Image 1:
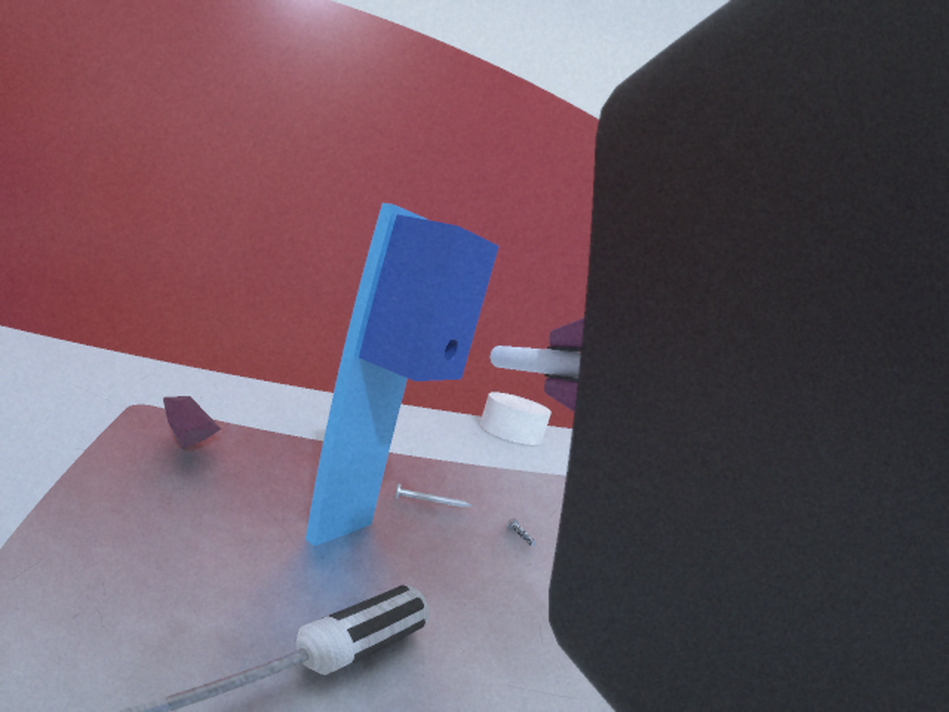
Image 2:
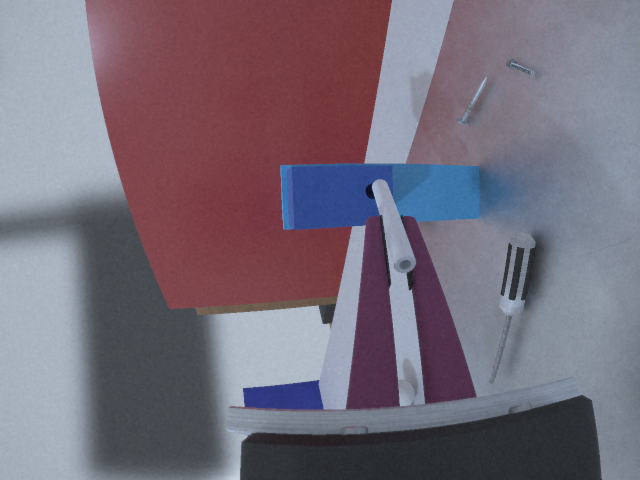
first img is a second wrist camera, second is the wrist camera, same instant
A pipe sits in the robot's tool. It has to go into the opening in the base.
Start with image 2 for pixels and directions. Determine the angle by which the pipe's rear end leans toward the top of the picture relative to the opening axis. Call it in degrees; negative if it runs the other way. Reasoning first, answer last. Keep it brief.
Tip at (379,186)
30 mm back along its center line: (394,229)
If it were straight, that would be at (415,186)
The difference has a component of 43.5 px toward the bottom of the picture
At about 3.21 px/mm, that's 43.5 / 3.21 = 13.6 mm
Its rear end leans asin(13.6 / 30) = 27° that way, so its tip points toward the top of the picture
So: -27
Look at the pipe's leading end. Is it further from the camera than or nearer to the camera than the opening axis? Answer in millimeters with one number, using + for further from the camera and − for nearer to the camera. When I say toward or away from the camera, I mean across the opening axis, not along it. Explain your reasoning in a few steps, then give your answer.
Image 2: tip at (379,186), opening at (373,191)
Image 1: tip at (498,356), opening at (451,350)
Let g be the gap along the axis, d the offset away from image 2's camera, and s the offset downward in image 2
s ≈ -2.0 mm
In image 2 it looks 2.6 mm out along the axis: 0.35 g + 0.94 d + 0.02 s = 2.6
In image 1 it looks 13.6 mm out along the axis: 0.87 g + 0.06 d - 0.49 s = 13.6
Solving: g = 14.7 mm, d = -2.7 mm
So: -2.7
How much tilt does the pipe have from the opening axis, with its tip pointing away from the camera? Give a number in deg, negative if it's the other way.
12
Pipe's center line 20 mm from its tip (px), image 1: (546,361)
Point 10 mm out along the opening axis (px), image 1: (479,360)
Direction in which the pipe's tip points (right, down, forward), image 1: [-0.58, -0.06, 0.81]
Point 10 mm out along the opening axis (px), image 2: (381,191)
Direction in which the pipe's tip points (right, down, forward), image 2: [0.00, -0.58, 0.81]
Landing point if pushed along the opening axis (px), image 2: (367,186)
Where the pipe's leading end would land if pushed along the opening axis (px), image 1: (457,342)
